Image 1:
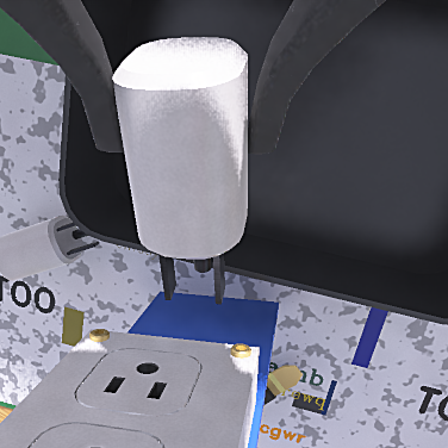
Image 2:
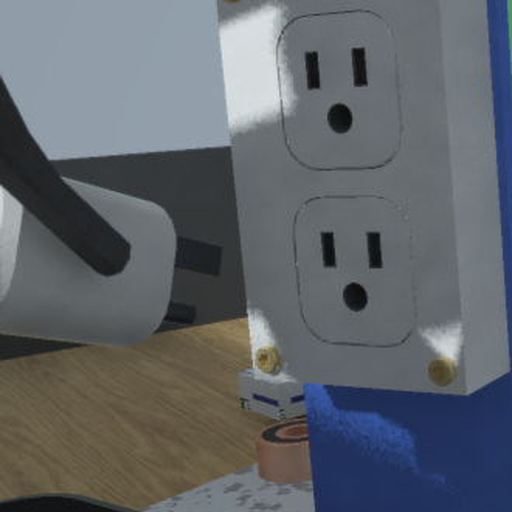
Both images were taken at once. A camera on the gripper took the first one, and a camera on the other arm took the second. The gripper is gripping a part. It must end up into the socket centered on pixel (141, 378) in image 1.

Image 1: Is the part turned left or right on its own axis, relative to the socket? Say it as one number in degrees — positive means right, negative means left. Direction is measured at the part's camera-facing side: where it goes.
+1.0
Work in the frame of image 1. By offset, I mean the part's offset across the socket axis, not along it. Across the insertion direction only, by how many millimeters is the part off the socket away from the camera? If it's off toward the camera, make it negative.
-7 mm
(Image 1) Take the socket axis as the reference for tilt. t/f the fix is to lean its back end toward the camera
false
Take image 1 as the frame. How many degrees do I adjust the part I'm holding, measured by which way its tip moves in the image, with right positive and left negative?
-5.4°
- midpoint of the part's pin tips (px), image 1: (199, 282)
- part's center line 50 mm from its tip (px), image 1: (183, 81)
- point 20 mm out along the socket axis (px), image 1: (139, 316)
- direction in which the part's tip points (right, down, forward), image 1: [0.06, 0.77, 0.64]
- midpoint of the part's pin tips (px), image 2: (192, 286)
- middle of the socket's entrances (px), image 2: (353, 272)
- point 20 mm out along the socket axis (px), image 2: (298, 288)
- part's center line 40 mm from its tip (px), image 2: (32, 254)
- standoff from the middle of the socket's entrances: 33 mm
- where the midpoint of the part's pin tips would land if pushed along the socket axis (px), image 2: (290, 260)
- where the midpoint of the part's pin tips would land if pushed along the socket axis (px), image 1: (197, 390)
